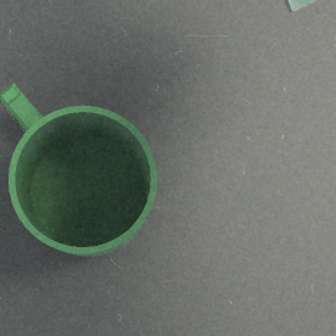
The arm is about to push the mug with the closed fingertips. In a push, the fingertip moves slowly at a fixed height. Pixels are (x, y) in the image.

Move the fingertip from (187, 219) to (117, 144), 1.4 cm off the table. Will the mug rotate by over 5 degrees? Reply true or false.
true
